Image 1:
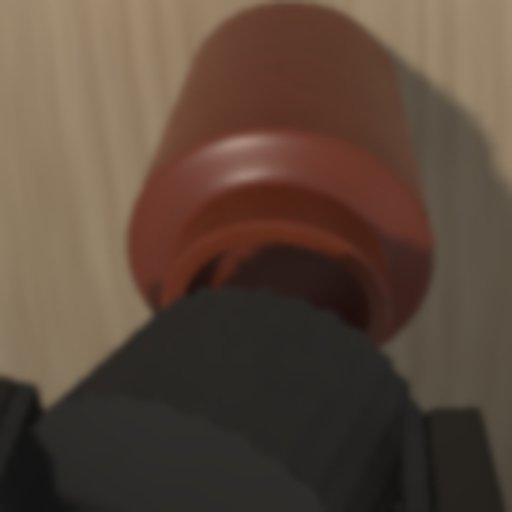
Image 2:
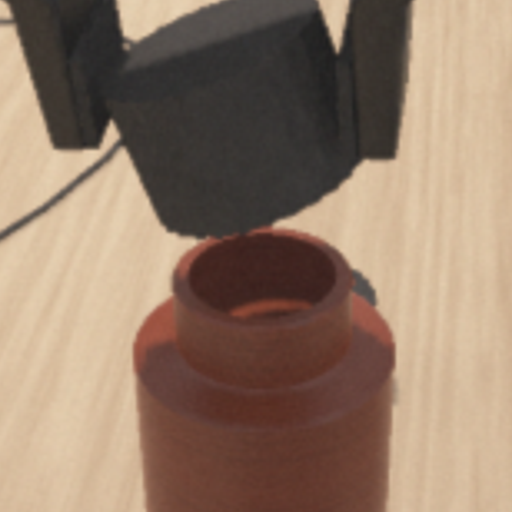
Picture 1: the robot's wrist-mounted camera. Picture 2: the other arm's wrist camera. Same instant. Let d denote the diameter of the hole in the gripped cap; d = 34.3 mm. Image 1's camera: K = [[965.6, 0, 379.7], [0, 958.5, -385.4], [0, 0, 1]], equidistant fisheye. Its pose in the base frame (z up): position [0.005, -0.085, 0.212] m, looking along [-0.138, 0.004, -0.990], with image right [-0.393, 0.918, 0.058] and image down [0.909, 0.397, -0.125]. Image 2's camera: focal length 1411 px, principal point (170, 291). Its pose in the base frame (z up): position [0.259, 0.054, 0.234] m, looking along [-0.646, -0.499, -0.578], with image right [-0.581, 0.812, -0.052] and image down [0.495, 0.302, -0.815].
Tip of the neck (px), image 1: (275, 315)
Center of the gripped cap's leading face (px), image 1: (273, 407)
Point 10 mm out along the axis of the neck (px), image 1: (273, 354)
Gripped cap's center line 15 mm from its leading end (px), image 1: (222, 475)
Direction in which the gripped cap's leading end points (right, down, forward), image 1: [0.29, 0.14, 0.95]
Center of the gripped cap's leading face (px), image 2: (261, 176)
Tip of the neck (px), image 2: (261, 273)
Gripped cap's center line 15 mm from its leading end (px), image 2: (229, 99)
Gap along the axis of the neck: 21 mm
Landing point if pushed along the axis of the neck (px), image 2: (263, 276)
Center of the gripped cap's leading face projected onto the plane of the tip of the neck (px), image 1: (279, 320)
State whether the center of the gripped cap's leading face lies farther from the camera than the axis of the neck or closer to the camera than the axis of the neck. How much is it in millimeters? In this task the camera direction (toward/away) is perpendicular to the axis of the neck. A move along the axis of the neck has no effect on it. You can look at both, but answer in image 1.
1 mm farther
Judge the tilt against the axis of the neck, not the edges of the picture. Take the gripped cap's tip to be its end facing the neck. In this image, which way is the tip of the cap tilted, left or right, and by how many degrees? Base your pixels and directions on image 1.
Right, 20 degrees
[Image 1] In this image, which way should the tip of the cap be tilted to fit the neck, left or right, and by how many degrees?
Left, 20 degrees
